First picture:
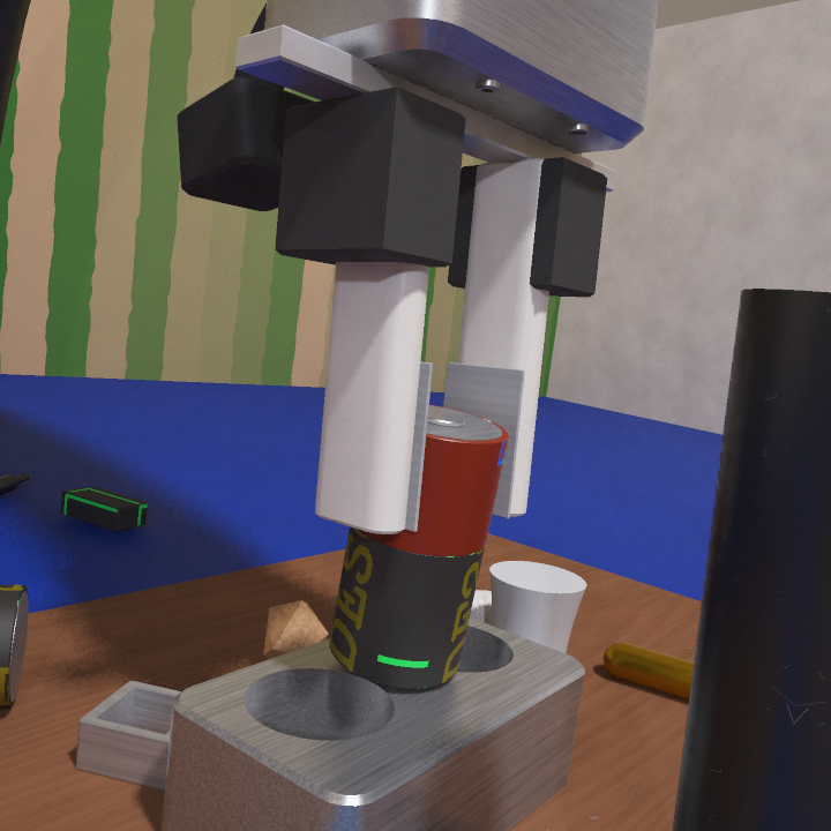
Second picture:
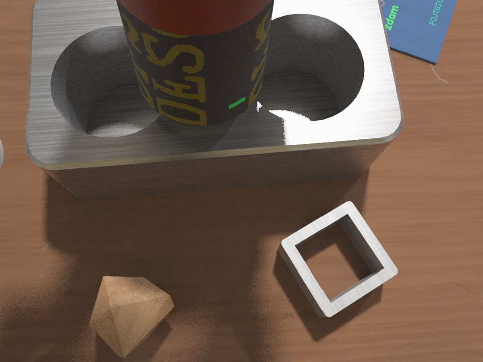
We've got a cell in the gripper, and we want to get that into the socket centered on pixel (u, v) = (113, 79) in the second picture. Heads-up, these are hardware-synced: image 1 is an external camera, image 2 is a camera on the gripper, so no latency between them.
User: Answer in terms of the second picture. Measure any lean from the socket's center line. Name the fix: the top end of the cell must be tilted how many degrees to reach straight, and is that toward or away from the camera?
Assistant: 6 degrees toward the camera
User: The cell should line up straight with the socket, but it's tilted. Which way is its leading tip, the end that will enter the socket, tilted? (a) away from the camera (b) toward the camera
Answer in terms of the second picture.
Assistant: b
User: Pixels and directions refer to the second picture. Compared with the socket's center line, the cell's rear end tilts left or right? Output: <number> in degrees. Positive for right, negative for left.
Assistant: +4
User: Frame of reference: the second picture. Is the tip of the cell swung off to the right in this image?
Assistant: No.
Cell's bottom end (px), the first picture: [394, 652]
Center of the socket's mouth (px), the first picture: [451, 645]
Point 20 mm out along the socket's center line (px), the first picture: [461, 574]
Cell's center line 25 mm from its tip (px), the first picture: [412, 561]
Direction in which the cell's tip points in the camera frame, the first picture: [-0.18, 0.96, 0.22]
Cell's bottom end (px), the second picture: [200, 72]
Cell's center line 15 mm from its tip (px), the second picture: [198, 33]
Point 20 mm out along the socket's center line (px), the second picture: [91, 36]
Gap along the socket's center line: 0.35 cm
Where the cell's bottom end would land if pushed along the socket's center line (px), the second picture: [201, 78]
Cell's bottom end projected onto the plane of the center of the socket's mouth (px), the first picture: [392, 665]
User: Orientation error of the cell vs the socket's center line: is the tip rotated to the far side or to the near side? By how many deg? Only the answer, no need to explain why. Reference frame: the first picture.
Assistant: Far side, 5 degrees
